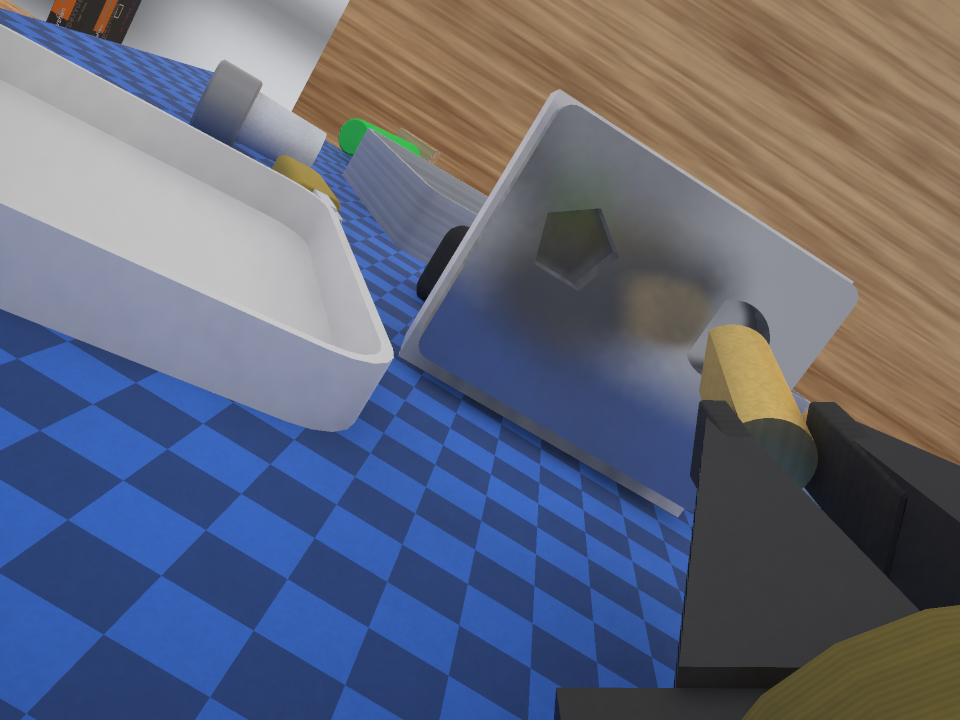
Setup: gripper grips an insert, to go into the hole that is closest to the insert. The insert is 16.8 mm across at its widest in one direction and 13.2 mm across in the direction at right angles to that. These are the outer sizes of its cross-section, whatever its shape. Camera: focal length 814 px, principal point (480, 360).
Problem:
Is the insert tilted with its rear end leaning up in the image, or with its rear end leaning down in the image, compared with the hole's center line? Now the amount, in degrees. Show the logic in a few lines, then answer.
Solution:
Tip at (728, 362)
20 mm back along its center line: (746, 414)
If it were straight, that would be at (761, 394)
The difference has a component of 21.5 px down in the image
At about 5.37 px/mm, that's 21.5 / 5.37 = 4.0 mm
Its rear end leans asin(4.0 / 20) = 12° that way, so its tip points up in the image
=> down, 12 degrees
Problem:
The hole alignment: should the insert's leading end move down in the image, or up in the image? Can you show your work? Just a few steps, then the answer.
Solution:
Tip at (728, 362), hole at (727, 341)
Gap along the axis ≈ 21.4 mm
Pushed straight in, it lands at (700, 336)
Its miss has a component of 5.1 px up in the image
Scale that way ≈ 4.31 px/mm
Offset = 5.1 / 4.31 = 1.2 mm
=> down
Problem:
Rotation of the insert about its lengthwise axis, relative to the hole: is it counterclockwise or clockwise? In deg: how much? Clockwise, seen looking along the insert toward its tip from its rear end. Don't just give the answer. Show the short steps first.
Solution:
Across its tip, its midline runs from (694, 360) to (762, 364)
Matched to the hole, that would run from (701, 346) to (754, 378)
So it's rolled about 30° counterclockwise
=> counterclockwise, 30 degrees
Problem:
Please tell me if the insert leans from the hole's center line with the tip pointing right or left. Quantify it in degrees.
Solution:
right, 6 degrees
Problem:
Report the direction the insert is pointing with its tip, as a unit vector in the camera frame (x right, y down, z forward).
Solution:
[0.10, -0.46, 0.88]
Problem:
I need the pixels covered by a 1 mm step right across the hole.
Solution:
4.4
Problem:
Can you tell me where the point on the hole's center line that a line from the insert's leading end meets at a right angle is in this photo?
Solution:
(758, 368)
